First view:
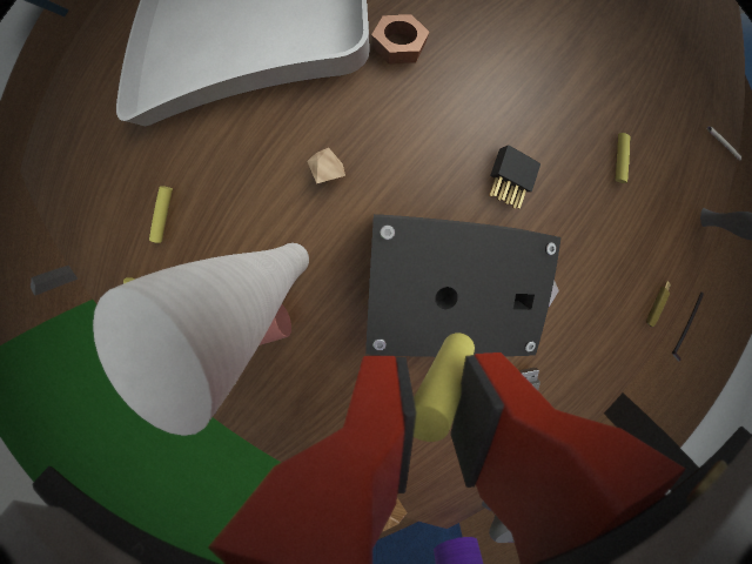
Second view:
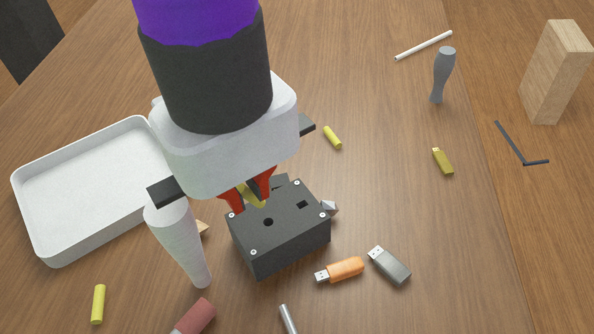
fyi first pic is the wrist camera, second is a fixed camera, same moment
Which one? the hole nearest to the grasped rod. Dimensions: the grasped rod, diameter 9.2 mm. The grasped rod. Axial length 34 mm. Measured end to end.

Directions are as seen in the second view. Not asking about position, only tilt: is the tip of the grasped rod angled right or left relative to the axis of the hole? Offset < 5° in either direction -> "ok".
Right
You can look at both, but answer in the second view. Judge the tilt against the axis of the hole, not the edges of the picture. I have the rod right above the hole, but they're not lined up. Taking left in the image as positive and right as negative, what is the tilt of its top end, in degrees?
23.5°
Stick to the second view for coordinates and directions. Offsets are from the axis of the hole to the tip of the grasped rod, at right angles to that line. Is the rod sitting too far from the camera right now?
No
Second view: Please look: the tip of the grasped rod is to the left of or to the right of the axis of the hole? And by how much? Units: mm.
Left, 3 mm
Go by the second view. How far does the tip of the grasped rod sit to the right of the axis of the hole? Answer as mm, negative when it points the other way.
-3
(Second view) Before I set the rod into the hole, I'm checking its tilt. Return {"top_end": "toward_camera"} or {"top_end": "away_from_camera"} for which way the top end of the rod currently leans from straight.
{"top_end": "toward_camera"}
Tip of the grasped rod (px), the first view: (458, 347)
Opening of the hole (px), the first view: (446, 298)
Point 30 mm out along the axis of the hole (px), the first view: (469, 329)
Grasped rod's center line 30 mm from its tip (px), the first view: (430, 412)
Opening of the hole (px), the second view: (268, 221)
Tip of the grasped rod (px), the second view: (260, 203)
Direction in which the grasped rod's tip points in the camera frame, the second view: [0.41, 0.41, 0.81]
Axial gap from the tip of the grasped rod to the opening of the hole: 35 mm
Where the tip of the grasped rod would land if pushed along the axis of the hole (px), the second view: (265, 226)
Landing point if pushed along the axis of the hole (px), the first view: (434, 306)
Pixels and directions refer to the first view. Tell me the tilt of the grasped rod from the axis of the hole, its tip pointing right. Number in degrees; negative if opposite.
25.3
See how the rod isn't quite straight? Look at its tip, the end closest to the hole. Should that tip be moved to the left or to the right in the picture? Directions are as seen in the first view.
Left
